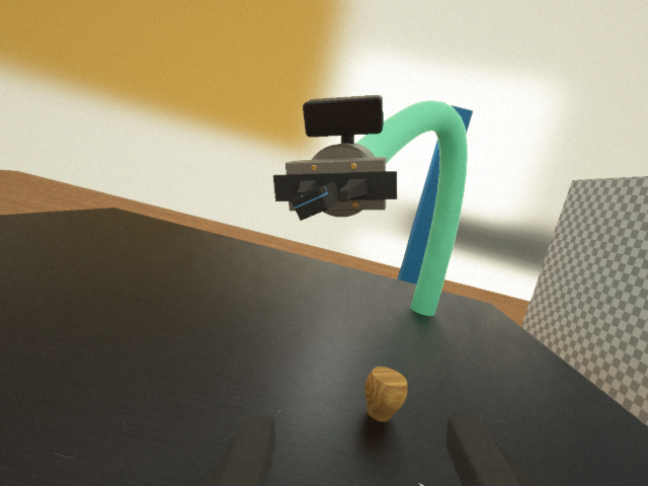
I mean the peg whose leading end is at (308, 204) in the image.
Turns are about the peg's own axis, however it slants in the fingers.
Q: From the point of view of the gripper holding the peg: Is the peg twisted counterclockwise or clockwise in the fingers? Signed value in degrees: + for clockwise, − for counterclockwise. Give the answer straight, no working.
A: 22
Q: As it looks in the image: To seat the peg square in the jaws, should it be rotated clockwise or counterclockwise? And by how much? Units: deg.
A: clockwise, 22°
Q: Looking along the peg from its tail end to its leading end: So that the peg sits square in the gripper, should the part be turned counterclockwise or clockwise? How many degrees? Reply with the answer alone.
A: counterclockwise, 22°
